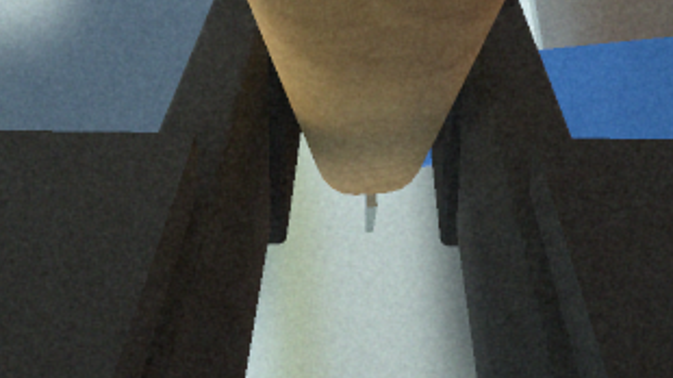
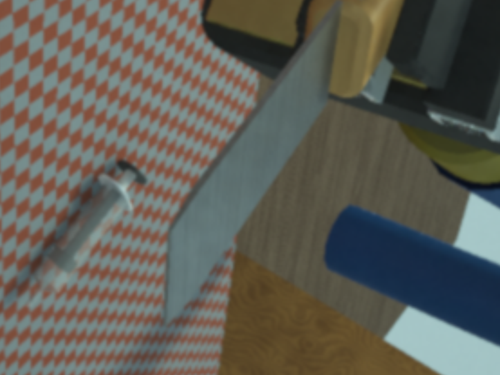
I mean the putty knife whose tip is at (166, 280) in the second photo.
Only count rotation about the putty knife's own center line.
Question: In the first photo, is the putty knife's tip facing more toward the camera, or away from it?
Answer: away
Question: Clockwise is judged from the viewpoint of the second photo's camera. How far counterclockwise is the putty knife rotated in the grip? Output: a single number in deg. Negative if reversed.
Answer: -4
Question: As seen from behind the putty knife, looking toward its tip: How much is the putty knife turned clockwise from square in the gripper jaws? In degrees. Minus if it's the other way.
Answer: -4
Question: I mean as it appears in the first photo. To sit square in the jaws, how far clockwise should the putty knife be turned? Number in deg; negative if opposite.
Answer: 4
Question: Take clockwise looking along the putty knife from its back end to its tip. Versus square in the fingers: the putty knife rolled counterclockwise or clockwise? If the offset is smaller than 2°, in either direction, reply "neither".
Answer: counterclockwise
